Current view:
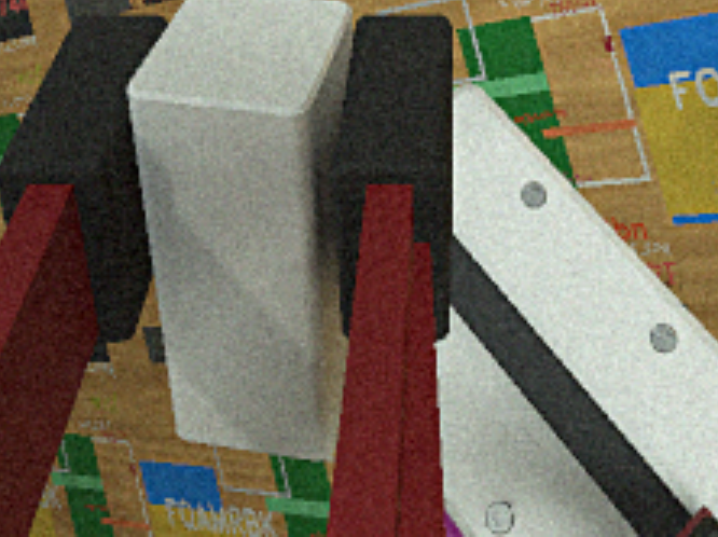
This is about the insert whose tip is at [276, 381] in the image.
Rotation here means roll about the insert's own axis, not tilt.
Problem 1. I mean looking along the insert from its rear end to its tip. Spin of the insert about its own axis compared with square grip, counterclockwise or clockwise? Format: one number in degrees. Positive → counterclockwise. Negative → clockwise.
-9

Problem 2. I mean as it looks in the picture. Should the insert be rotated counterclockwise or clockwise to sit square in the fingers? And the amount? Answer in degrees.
Counterclockwise, 9 deg

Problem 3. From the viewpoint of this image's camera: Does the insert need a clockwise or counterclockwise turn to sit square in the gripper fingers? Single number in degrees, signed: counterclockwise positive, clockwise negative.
9

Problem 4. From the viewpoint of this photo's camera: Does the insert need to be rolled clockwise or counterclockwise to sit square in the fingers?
Counterclockwise
